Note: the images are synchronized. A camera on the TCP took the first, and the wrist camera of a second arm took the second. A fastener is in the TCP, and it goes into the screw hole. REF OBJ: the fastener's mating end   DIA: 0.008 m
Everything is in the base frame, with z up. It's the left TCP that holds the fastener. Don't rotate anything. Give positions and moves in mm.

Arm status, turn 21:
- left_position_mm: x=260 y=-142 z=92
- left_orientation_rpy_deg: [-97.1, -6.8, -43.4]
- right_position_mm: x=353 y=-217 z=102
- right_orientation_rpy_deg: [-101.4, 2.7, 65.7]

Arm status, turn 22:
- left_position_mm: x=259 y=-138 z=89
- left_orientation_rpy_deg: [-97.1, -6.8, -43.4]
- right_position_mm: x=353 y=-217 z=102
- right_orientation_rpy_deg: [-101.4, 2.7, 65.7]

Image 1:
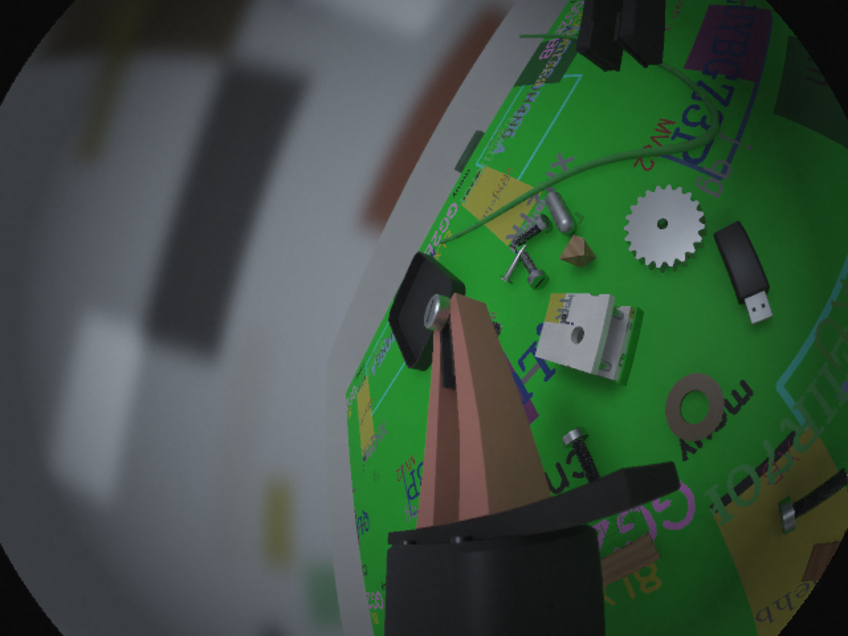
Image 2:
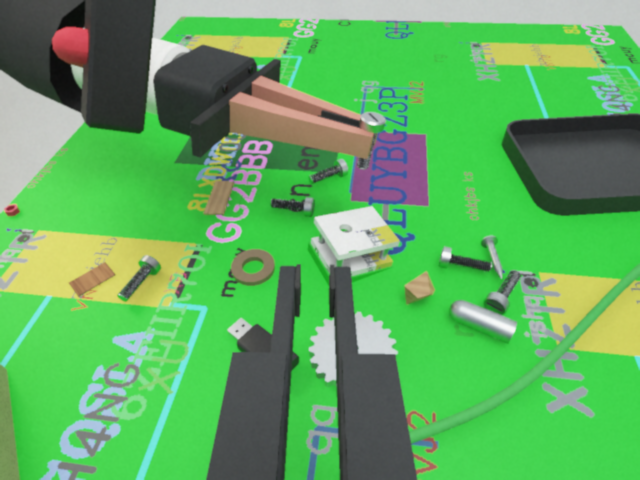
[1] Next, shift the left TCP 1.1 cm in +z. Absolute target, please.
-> x=259 y=-138 z=100
